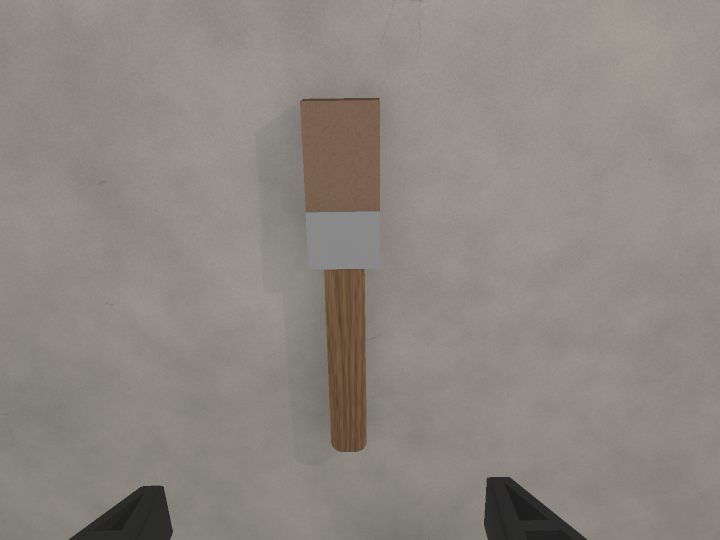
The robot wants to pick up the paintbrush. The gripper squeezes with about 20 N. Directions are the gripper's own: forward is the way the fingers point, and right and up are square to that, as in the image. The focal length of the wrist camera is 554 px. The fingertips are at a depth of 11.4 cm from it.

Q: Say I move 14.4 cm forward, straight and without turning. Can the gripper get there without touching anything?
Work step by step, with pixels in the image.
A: Path of the gripper's tip: [326, 505] to [345, 259]
Height above the table: 15.2 cm to 0.8 cm
Nothing is in the way.
Answer: Yes.
